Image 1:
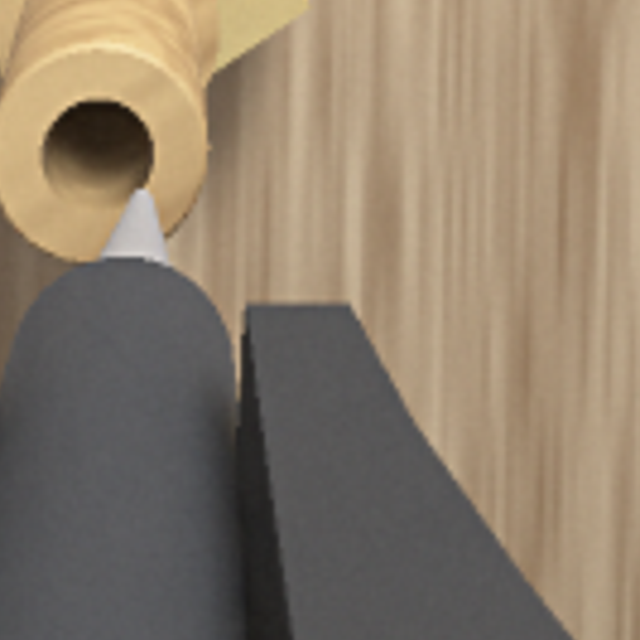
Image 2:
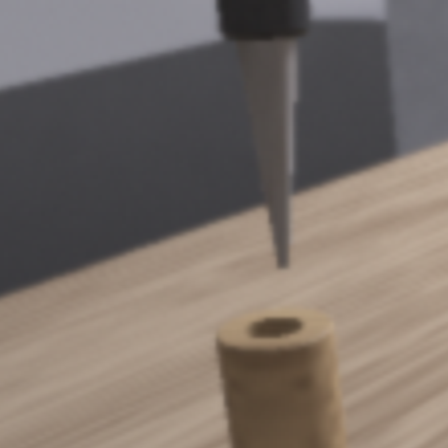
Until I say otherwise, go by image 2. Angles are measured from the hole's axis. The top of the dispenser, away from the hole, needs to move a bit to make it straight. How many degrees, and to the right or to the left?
3° to the left
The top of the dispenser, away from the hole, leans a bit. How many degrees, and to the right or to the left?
3° to the right
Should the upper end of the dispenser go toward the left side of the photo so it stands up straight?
Yes
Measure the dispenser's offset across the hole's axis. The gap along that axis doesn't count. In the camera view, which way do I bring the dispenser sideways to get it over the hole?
To the left
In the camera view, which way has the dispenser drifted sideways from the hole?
To the right
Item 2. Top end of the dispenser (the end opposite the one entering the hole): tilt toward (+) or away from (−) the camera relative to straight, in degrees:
-5°
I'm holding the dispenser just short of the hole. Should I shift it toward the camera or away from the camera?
I should shift it away from the camera.
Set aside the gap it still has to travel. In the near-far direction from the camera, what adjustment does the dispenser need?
Move it farther from the camera.
